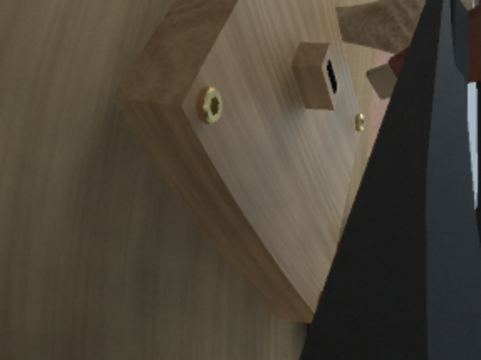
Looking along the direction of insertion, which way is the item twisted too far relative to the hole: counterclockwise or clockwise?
clockwise

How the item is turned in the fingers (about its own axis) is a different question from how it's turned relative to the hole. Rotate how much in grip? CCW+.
+19°

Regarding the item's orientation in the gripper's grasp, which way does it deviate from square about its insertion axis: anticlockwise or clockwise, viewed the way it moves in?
Clockwise

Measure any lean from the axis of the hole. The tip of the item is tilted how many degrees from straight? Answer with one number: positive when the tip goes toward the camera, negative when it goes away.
-18°

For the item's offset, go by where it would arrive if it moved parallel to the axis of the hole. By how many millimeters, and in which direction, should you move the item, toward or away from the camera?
7 mm toward the camera

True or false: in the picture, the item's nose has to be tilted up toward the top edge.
True

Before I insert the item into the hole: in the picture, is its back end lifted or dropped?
Lifted

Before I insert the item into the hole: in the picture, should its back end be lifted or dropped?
Dropped

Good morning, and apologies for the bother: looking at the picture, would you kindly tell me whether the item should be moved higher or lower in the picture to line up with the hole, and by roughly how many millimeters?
Higher, by 2 mm
